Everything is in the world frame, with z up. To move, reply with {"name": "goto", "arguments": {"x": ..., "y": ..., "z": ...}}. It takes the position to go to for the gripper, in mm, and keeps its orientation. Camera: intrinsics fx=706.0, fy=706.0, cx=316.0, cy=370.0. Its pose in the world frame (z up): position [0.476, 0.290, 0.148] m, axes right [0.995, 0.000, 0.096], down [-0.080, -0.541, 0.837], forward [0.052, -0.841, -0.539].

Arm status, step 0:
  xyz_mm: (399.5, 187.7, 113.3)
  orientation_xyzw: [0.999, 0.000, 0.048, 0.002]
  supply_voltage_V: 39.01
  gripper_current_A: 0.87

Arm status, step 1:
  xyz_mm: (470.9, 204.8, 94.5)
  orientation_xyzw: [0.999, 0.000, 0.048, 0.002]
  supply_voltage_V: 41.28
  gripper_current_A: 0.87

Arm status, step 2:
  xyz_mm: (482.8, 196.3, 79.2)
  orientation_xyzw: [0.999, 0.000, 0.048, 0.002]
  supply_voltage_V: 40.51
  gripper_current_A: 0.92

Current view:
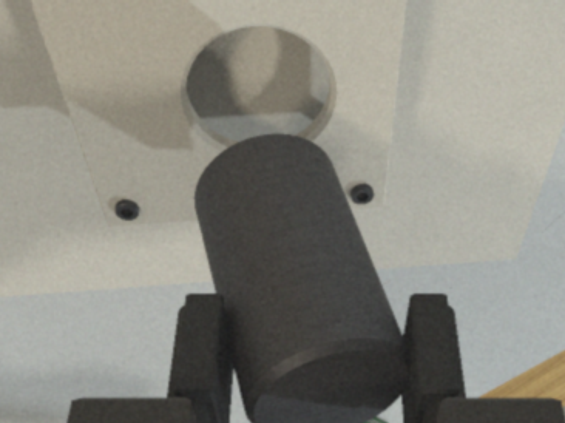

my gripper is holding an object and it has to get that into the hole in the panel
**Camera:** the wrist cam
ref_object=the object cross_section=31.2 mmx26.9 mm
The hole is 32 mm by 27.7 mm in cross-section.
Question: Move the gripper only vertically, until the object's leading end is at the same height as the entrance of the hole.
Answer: {"name": "goto", "arguments": {"x": 482.8, "y": 196.3, "z": 62.3}}
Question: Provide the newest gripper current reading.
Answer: 0.92 A
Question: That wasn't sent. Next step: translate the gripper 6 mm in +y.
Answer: {"name": "goto", "arguments": {"x": 482.8, "y": 202.3, "z": 79.2}}
